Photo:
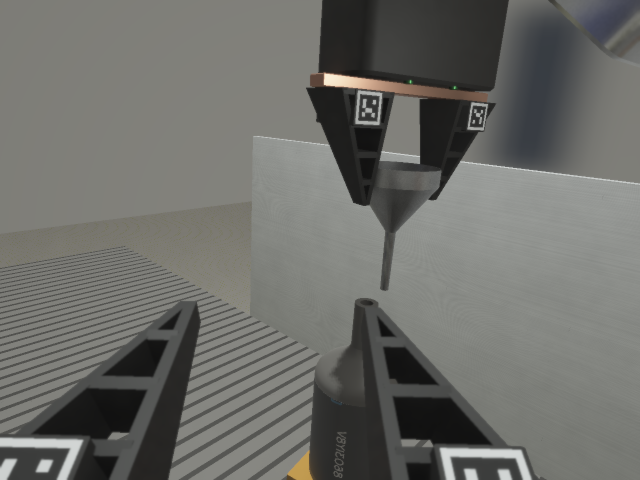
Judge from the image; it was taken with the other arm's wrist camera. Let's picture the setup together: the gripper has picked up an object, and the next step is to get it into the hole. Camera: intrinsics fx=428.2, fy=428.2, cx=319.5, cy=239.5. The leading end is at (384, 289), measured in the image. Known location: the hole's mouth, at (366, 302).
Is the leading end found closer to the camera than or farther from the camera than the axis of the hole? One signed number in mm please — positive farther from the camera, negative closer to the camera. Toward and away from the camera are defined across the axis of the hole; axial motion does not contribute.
+22
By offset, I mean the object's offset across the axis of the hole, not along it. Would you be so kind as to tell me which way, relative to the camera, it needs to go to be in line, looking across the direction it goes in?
Toward the camera
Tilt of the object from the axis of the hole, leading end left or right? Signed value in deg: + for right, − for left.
0
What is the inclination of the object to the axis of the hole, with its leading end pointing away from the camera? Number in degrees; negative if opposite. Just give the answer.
0
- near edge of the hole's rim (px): (366, 305)
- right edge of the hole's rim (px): (373, 303)
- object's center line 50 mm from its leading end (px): (392, 212)
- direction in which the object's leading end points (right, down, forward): [-0.06, 0.96, 0.28]
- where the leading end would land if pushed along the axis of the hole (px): (384, 290)
